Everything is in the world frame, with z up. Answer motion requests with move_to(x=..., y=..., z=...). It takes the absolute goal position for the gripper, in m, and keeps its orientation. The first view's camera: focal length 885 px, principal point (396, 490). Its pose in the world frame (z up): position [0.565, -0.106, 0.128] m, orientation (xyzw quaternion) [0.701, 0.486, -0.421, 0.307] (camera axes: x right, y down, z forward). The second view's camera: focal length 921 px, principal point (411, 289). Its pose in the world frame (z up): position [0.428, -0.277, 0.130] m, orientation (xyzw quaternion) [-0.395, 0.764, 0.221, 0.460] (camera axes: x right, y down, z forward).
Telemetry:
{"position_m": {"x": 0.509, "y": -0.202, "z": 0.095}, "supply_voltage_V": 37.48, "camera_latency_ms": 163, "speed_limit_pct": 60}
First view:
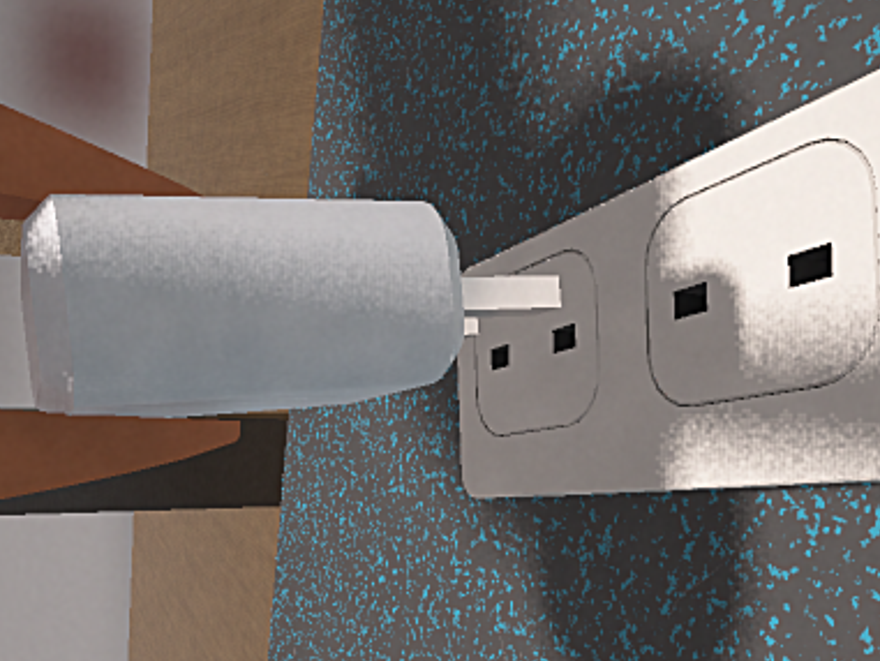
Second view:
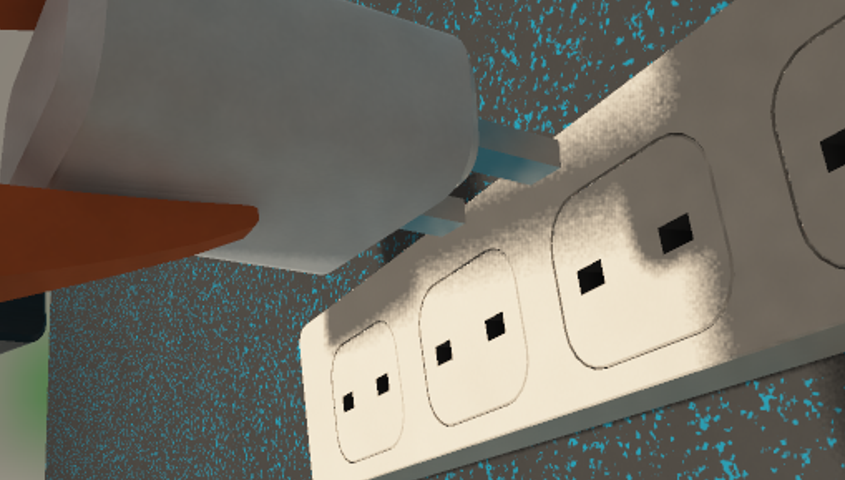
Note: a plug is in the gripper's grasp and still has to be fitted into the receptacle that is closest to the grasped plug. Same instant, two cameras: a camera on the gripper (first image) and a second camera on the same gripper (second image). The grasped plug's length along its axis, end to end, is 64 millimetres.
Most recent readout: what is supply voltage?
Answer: 37.48 V
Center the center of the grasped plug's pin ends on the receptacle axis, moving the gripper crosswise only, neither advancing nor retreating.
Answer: move_to(x=0.509, y=-0.189, z=0.095)
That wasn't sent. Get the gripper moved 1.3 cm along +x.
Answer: move_to(x=0.522, y=-0.202, z=0.095)
